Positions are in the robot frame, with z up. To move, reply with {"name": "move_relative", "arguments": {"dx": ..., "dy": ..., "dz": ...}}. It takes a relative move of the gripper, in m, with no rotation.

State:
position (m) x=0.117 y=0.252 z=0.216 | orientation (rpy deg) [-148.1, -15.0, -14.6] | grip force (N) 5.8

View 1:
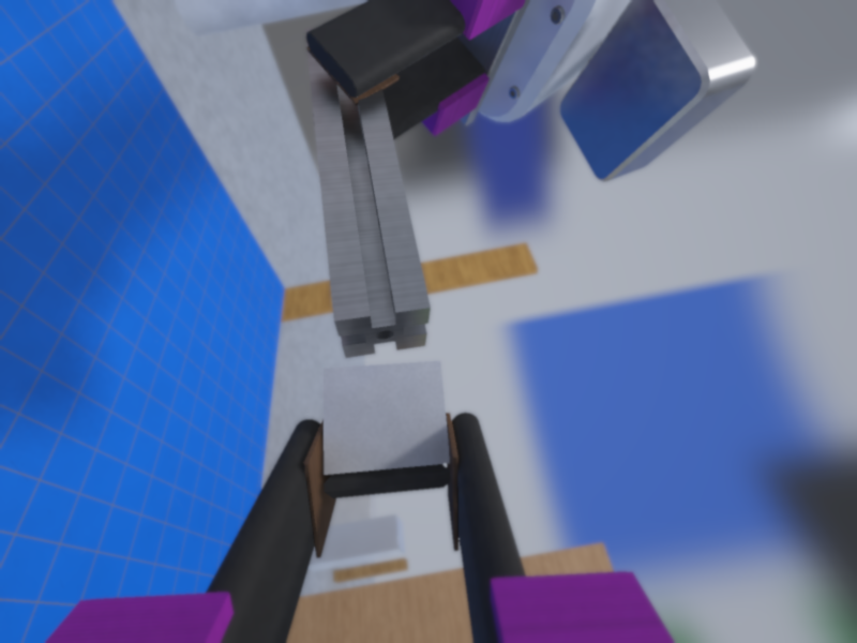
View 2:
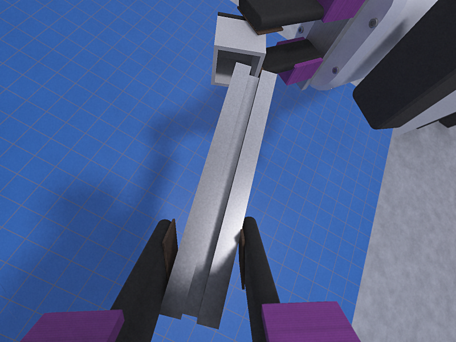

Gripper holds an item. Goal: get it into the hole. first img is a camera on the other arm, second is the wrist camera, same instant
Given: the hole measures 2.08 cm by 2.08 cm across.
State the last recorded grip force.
5.8 N
